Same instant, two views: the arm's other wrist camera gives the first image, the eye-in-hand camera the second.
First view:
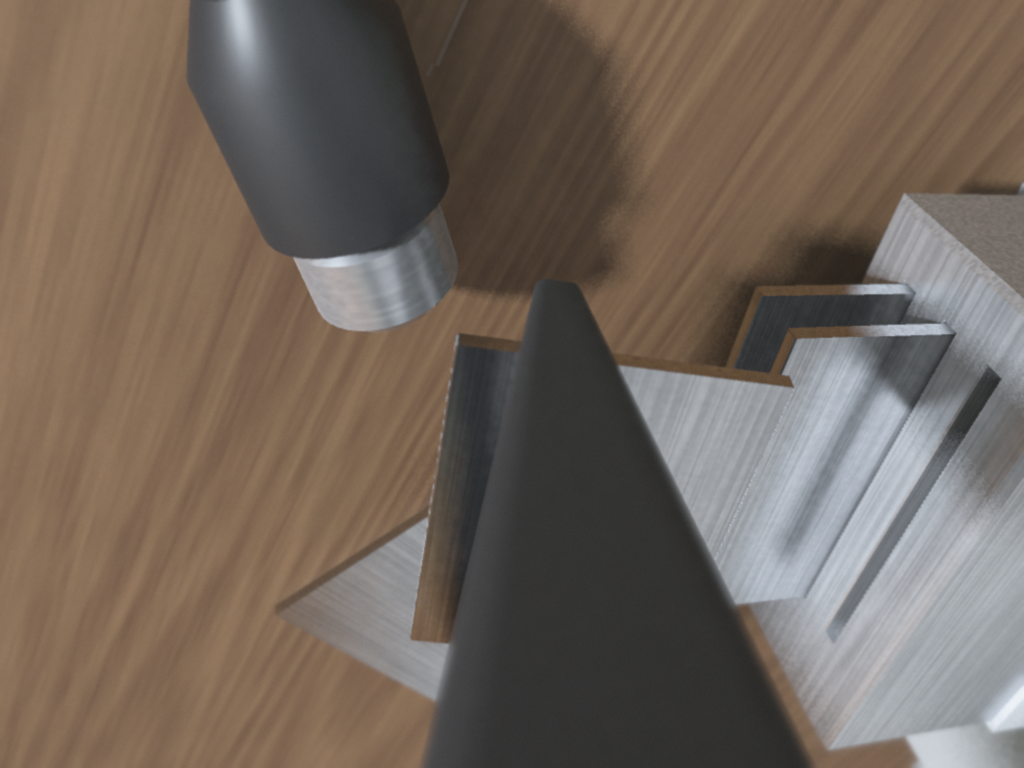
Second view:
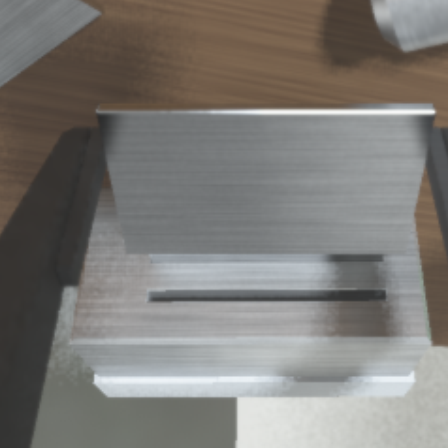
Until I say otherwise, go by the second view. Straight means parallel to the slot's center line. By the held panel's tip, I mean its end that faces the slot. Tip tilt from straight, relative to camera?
13.9° toward the camera.
